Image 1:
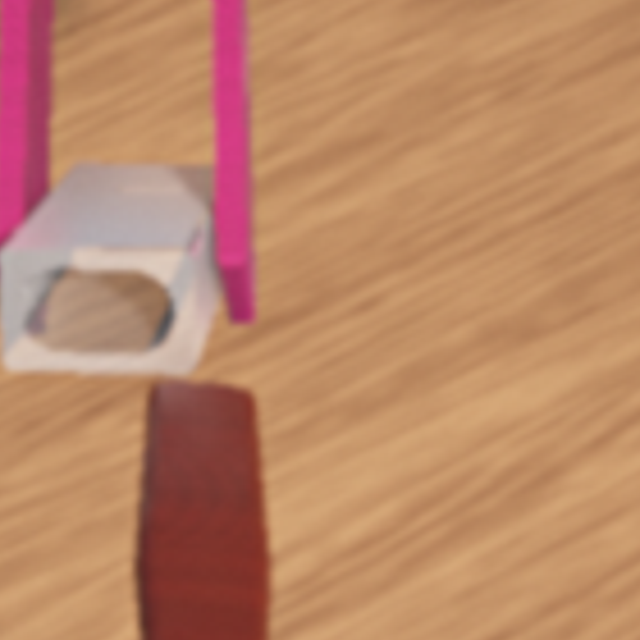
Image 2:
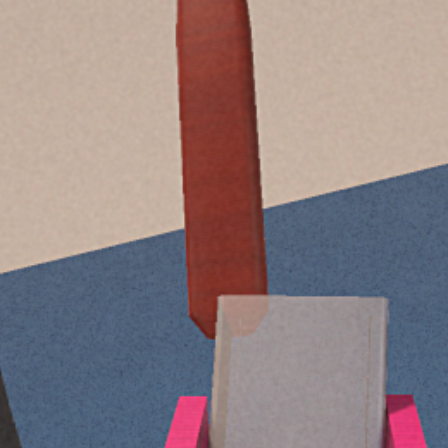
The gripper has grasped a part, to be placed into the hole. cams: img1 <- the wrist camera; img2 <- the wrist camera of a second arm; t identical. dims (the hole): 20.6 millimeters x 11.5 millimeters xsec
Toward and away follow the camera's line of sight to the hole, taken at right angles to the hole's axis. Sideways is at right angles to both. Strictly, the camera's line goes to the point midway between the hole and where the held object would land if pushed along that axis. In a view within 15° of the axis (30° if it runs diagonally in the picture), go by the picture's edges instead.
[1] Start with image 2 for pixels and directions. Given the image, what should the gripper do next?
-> Tilt the part's rear end 7° right, pivoting on its leading end. Roll it 6° counterclockwise, as seen from its rear end. Shift the part 12.3 mm right and 12.3 mm toward the camera. Then slide it straight in.
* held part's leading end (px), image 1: (201, 393)
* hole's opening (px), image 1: (97, 311)
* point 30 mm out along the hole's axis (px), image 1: (54, 385)
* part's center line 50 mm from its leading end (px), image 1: (202, 542)
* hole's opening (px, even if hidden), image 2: (305, 316)
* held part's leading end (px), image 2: (230, 334)
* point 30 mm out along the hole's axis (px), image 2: (313, 143)
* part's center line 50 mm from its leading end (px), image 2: (215, 73)
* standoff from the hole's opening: 0.6 mm
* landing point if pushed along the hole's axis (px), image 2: (230, 338)
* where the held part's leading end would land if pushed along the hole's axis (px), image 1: (202, 391)

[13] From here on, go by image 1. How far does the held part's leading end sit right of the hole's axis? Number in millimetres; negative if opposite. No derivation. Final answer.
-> 16.9

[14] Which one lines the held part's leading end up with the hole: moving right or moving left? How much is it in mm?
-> left, 16.9 mm

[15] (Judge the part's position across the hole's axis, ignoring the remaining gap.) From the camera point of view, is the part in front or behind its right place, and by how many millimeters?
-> Behind, 4.1 mm

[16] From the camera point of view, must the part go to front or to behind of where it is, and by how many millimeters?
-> To front, 4.1 mm
